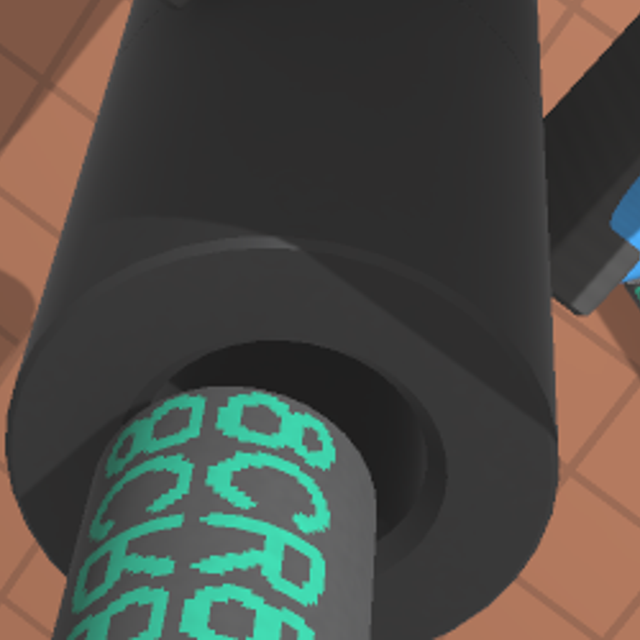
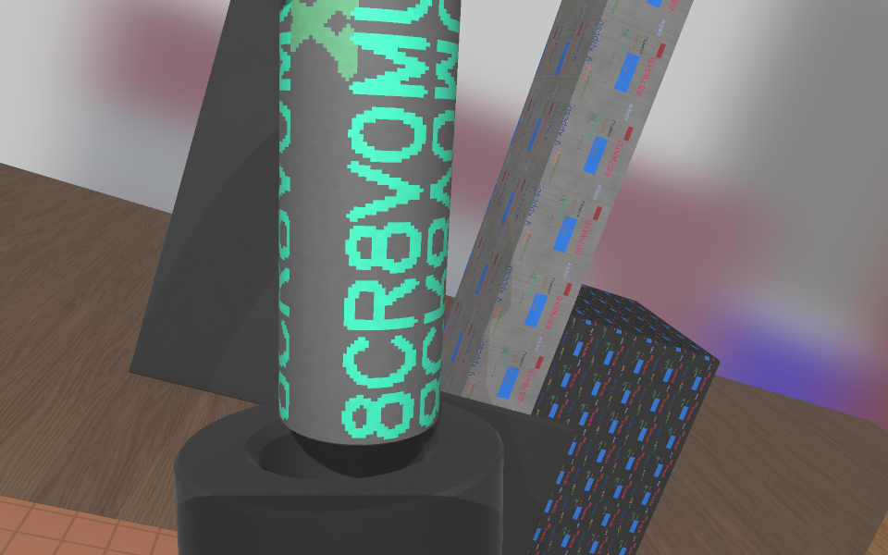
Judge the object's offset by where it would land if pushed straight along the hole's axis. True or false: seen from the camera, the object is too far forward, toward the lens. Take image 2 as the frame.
False
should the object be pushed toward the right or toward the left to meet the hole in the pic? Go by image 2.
toward the left
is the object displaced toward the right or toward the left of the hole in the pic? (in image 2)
toward the right
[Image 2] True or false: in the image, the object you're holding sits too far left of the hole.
False
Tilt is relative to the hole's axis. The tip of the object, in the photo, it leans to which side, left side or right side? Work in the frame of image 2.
left
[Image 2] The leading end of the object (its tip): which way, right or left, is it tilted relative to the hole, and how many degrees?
Left, 2°
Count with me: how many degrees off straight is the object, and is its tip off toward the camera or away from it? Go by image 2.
5 degrees, away from the camera.
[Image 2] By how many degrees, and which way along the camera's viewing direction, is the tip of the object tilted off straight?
5° away from the camera
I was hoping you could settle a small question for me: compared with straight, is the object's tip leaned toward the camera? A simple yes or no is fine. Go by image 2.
No
